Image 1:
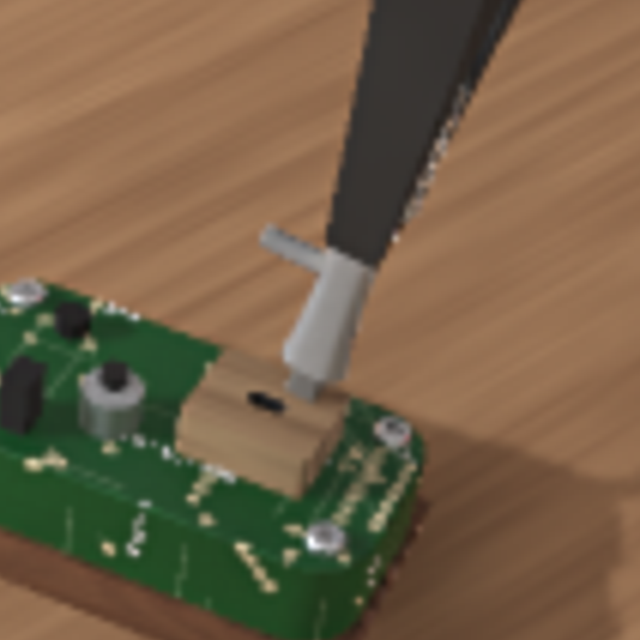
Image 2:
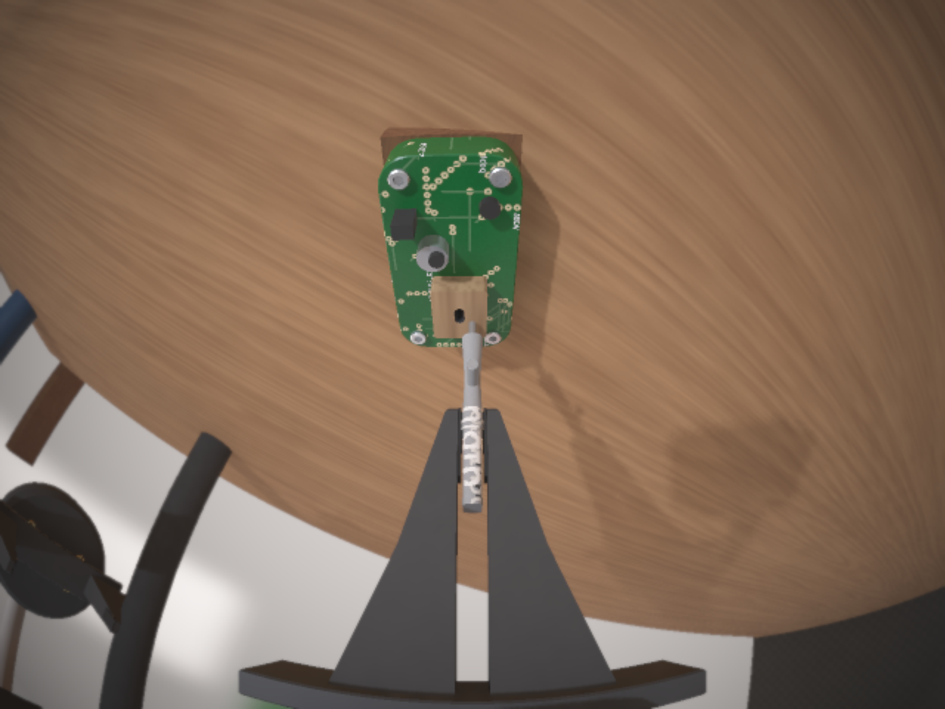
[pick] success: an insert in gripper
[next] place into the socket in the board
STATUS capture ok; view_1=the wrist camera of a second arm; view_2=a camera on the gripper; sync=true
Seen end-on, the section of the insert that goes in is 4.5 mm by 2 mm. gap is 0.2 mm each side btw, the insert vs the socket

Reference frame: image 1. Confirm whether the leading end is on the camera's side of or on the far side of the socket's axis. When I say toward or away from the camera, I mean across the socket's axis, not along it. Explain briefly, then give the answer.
Image 1: leading end at [302, 393], socket at [266, 402]
Image 2: leading end at [472, 325], socket at [459, 316]
Let g be the gap along the axis, d the offset away from image 1's camera, and s the offset to the right in image 1
s ≈ 4.2 mm
In image 1 it looks 1.9 mm out along the axis: 0.78 g + 0.63 d - 0.01 s = 1.9
In image 2 it looks 3.7 mm across the axis (right is positive): 0.95 d + 0.31 s = 3.7
Solving: g = 0.5 mm, d = 2.5 mm
Final answer: far side

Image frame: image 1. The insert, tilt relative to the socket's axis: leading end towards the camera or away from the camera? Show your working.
Leading end at [302, 393]
20 mm back along its center line: [348, 273]
If it were straight, that would be at [328, 264]
The difference has a component of 4.0 px towards the camera
At about 4.96 px/mm, that's 4.0 / 4.96 = 0.8 mm
Its tail end leans asin(0.8 / 20) = 2° that way, so its leading end points away from the camera
Final answer: away

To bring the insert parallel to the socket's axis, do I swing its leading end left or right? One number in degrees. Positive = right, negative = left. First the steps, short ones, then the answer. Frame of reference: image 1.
Leading end at [302, 393]
20 mm back along its center line: [348, 273]
If it were straight, that would be at [328, 264]
The difference has a component of 21.4 px right
At about 8.41 px/mm, that's 21.4 / 8.41 = 2.5 mm
Its tail end leans asin(2.5 / 20) = 7° that way, so its leading end points left
Final answer: 7
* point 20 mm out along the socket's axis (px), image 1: [290, 273]
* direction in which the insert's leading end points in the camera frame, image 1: [-0.23, 0.63, 0.74]
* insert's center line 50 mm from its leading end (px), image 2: [472, 507]
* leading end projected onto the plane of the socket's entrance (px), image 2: [472, 324]
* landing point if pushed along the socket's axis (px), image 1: [301, 396]

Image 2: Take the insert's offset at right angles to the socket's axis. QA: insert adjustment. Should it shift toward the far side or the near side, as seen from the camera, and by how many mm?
Near side, 3.3 mm

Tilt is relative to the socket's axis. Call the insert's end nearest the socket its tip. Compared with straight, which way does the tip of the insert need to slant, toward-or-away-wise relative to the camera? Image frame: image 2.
Away from the camera

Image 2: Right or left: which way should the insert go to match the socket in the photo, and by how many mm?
Left, 3.6 mm

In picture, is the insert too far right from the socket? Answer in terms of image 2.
Yes

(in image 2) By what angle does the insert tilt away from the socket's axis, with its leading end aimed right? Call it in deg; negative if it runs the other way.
0
